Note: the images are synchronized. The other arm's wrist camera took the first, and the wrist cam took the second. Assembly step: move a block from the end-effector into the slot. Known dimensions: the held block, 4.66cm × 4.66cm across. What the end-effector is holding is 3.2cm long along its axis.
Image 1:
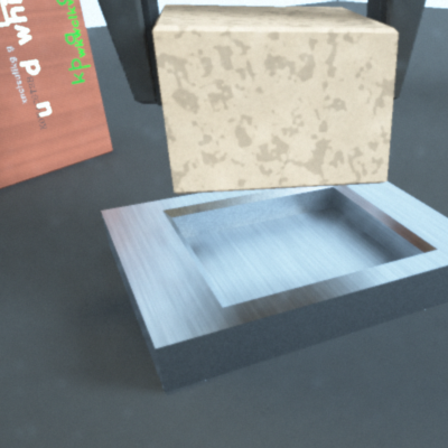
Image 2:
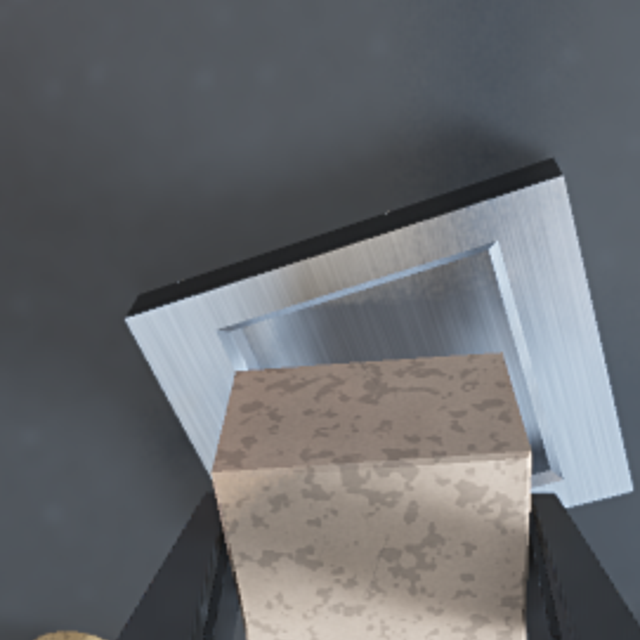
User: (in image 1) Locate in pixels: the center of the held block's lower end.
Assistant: (272, 156)
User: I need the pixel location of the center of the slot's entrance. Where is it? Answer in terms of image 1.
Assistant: (291, 228)
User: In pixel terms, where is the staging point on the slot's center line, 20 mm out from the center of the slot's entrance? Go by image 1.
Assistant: (288, 158)
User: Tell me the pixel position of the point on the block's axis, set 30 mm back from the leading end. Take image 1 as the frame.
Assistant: (267, 26)
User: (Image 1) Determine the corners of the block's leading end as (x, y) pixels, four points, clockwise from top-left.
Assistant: (181, 133), (338, 128), (382, 183), (178, 194)
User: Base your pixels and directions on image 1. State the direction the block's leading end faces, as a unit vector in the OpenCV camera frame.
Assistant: [-0.04, 0.86, 0.51]
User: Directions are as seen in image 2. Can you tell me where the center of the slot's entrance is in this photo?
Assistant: (398, 409)
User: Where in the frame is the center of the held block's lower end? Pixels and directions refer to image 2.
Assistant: (377, 469)
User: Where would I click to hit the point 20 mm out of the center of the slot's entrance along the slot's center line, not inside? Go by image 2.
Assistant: (399, 463)
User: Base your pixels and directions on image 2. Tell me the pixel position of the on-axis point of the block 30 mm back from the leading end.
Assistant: (380, 574)
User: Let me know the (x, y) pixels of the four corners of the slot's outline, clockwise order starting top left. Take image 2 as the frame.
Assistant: (228, 336), (490, 253), (552, 475), (323, 535)
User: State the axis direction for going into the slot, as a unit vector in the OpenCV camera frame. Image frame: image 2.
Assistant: [0.02, -0.56, 0.83]
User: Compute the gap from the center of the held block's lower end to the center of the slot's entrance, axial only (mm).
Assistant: 21.1 mm
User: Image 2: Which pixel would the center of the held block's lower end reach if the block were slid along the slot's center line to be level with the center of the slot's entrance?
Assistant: (378, 411)
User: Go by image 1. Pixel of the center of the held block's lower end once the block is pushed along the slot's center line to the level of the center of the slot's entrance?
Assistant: (276, 230)
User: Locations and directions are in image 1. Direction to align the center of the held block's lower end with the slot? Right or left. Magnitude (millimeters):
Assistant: right, 4.1 mm
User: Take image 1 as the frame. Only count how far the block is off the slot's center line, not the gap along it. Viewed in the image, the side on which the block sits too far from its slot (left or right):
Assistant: Left
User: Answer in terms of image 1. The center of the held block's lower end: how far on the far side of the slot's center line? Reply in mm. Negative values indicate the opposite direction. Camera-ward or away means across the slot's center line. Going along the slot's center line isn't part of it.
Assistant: -0.8
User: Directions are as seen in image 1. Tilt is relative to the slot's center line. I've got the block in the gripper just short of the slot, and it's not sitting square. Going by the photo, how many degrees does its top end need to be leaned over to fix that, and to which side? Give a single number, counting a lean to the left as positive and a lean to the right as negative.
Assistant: 1.6°
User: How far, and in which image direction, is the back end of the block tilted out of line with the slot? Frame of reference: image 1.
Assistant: 1.6° to the right
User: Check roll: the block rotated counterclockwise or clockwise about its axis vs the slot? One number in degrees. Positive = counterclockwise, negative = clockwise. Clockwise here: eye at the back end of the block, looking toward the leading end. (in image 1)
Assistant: -14.9
